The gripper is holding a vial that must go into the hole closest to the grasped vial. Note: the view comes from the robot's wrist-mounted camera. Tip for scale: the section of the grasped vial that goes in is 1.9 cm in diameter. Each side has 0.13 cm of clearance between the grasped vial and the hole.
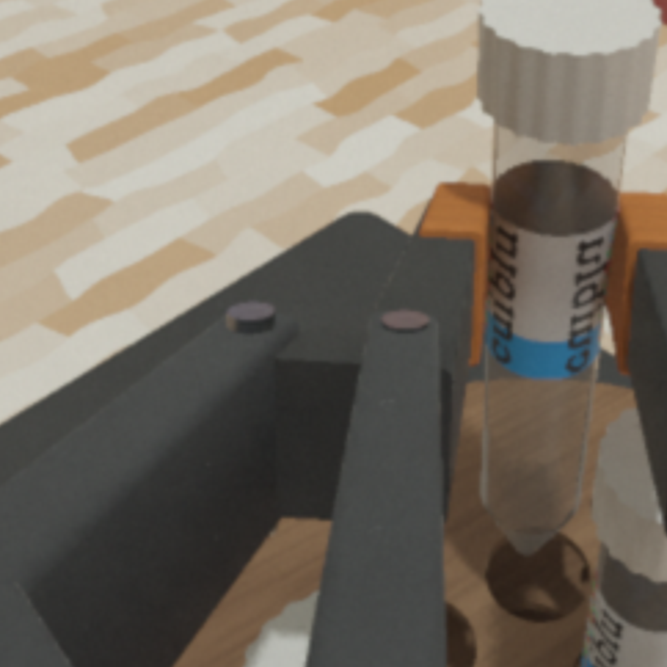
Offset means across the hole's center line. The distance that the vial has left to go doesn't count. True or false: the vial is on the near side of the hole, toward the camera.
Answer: False

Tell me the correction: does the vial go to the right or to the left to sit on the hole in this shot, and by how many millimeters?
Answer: To the right, 2.8 millimeters

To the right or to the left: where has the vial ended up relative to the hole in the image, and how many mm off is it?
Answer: To the left, 2.8 mm

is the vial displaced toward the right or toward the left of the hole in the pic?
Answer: toward the left
